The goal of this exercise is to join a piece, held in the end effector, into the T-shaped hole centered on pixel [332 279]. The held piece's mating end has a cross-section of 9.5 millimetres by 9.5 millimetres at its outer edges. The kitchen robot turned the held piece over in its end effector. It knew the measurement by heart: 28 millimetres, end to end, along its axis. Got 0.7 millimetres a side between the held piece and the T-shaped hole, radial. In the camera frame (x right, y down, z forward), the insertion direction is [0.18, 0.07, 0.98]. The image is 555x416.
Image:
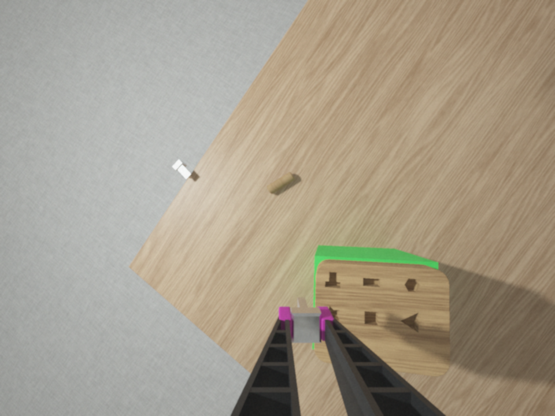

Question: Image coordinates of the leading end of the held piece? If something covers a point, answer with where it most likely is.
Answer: [301, 305]

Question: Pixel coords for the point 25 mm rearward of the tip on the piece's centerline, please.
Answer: [306, 326]

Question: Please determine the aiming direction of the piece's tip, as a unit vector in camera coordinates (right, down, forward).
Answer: [0.00, 0.00, 1.00]

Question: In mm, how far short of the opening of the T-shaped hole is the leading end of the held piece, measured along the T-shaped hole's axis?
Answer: Unclear from nearly end-on: roughly 41 to 61 mm. A side view would help.

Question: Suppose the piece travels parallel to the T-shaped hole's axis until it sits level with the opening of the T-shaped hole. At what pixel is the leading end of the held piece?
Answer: [306, 286]

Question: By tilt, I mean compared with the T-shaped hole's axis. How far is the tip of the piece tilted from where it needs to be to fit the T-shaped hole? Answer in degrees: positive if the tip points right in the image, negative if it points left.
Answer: -10.2°

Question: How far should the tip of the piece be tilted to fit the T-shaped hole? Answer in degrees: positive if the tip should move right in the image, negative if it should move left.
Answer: +10.2°

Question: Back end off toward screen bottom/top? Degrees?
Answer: Toward screen bottom, 4.0°

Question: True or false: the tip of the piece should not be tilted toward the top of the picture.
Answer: True

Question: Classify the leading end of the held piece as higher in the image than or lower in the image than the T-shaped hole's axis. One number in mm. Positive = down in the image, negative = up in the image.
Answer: 5.6

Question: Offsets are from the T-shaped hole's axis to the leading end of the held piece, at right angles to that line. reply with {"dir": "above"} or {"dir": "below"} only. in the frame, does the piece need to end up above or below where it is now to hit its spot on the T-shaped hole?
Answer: {"dir": "above"}

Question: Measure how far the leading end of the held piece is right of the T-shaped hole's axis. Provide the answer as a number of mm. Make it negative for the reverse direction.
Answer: -18.5

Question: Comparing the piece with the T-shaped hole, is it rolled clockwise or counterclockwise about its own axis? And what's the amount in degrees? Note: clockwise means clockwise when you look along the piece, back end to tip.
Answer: Counterclockwise, 1.6 degrees
